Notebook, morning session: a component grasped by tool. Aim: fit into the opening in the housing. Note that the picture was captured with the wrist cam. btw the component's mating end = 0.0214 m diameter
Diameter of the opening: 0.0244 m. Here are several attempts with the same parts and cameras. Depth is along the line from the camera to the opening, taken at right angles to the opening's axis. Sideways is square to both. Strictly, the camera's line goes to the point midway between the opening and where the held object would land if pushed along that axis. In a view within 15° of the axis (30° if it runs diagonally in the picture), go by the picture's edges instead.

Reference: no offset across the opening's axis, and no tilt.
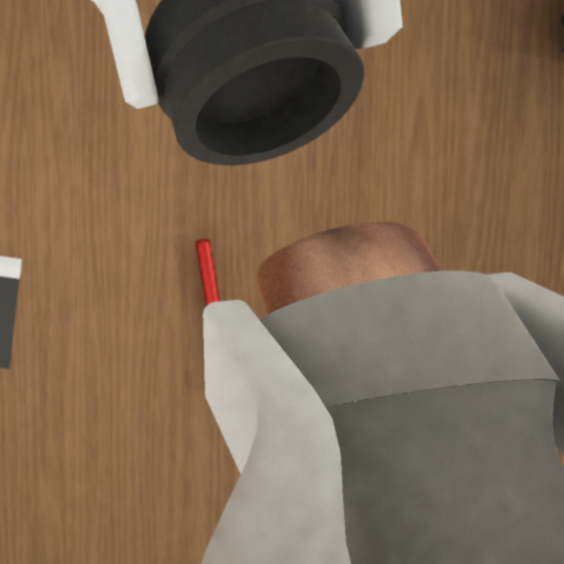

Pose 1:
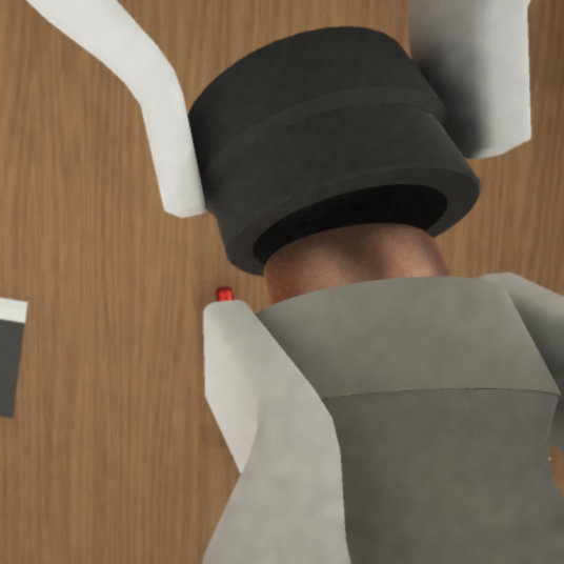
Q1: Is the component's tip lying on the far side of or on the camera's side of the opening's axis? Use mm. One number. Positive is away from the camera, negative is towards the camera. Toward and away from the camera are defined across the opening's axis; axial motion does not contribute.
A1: 2.0
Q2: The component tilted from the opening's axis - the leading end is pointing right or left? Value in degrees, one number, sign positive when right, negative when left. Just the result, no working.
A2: 4
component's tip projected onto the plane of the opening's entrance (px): (335, 241)
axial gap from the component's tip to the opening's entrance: 2.5 mm

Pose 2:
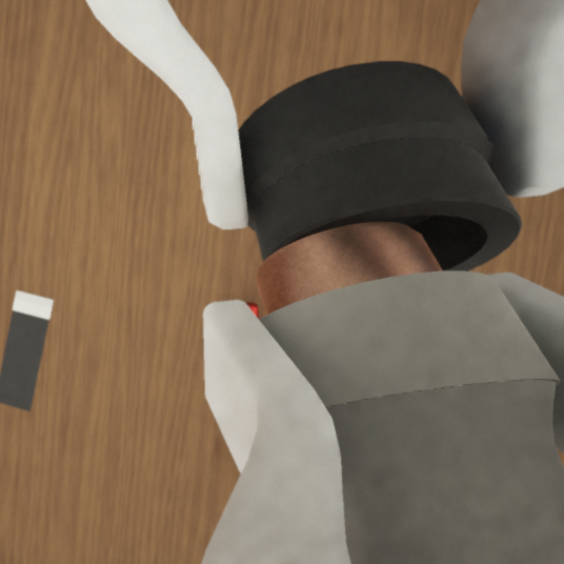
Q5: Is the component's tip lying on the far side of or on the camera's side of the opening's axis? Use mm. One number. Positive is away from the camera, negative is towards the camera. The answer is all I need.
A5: -6.5
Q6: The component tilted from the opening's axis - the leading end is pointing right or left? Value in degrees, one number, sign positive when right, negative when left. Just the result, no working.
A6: -5
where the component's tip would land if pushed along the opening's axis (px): (329, 249)
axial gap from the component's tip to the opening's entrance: 1.3 mm

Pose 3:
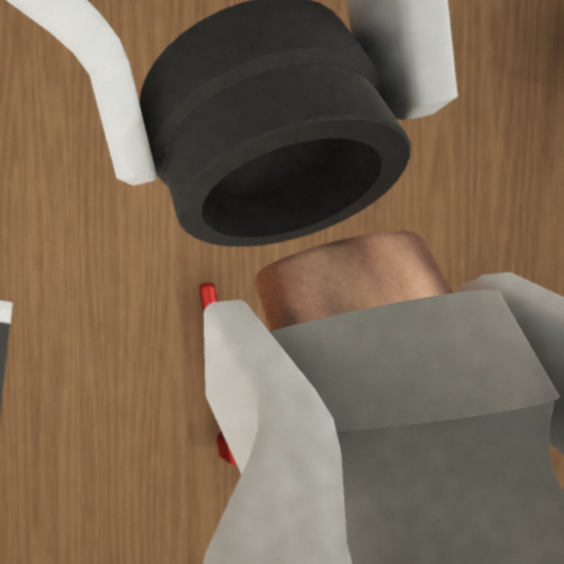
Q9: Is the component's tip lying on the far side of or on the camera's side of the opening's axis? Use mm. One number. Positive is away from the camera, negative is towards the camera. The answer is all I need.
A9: 4.8
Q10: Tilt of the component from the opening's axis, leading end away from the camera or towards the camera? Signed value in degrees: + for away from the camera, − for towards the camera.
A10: -10
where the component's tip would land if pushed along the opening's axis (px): (306, 204)
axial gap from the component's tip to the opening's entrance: 9.1 mm

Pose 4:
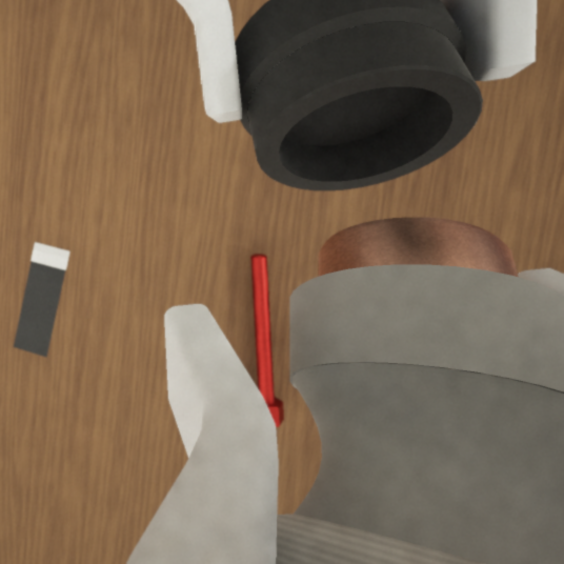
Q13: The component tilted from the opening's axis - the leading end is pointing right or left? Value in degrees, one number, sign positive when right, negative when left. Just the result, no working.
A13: 10
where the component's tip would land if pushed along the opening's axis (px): (362, 139)
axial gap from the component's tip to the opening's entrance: 20.5 mm

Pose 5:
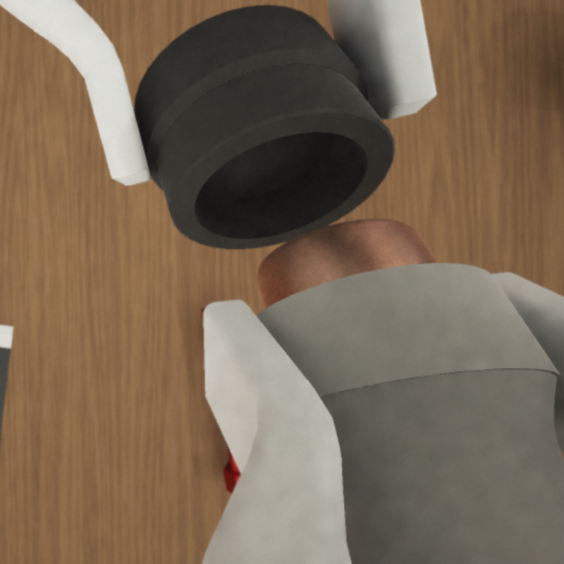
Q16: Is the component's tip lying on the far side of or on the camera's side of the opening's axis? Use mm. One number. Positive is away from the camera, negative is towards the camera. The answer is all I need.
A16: 6.7
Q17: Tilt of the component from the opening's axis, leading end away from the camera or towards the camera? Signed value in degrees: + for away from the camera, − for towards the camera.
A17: -2
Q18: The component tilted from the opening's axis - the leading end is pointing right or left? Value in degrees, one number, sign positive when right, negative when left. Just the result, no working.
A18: 3
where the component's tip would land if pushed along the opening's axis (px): (305, 207)
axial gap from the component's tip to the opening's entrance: 9.2 mm

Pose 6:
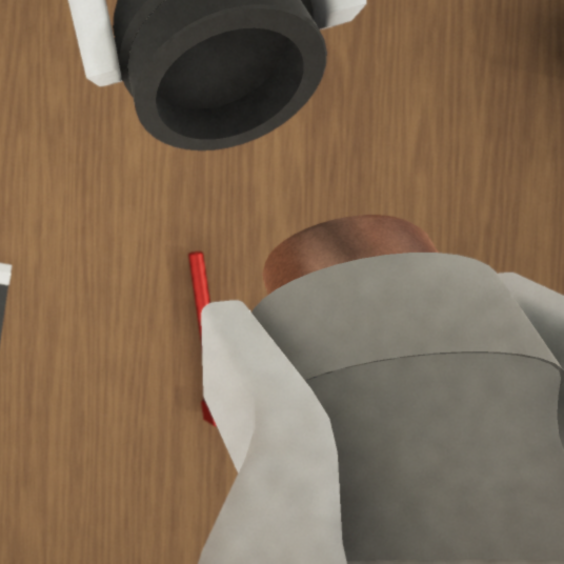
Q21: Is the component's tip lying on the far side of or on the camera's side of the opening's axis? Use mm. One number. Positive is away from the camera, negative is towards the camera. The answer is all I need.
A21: 10.9
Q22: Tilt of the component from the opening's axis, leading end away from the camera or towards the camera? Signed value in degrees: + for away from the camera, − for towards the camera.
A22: 5
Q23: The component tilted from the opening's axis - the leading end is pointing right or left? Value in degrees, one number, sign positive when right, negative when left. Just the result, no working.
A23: 1
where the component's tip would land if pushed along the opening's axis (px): (274, 115)
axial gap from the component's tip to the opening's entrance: 29.3 mm
